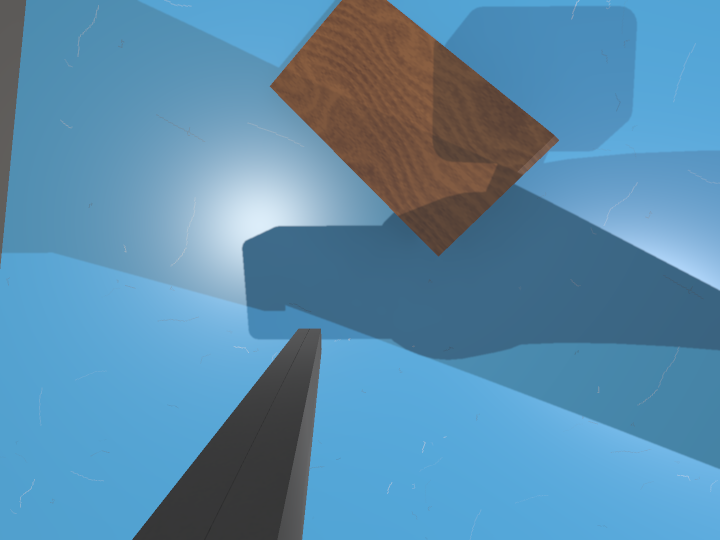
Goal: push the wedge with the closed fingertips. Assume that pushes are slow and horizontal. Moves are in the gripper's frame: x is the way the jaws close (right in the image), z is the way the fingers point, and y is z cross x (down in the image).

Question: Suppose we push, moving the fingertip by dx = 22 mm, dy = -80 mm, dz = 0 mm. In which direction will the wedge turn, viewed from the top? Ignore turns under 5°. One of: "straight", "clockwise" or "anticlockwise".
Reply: clockwise
